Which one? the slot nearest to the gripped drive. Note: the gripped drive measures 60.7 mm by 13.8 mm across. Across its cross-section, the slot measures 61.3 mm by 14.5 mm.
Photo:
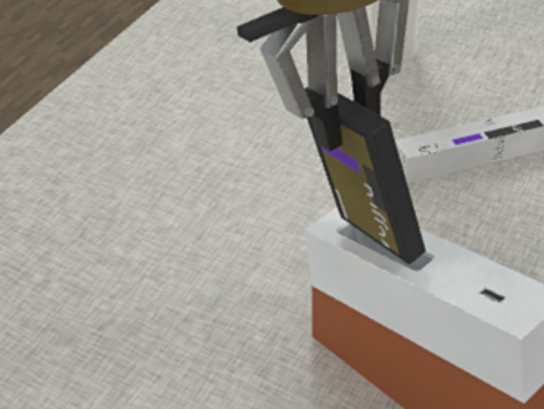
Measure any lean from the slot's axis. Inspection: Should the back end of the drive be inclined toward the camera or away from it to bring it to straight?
The back end should be inclined 9° away from the camera.
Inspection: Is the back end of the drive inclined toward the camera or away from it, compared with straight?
The back end is inclined 9° toward the camera.
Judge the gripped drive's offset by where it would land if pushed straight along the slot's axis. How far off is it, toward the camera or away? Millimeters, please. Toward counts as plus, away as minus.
+3 mm
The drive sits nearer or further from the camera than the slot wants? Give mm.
Nearer, 3 mm.
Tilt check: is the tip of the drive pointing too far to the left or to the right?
right
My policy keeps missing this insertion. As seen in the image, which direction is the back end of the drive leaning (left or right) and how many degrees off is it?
Left, 8 degrees
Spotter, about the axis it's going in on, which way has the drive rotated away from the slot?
Clockwise
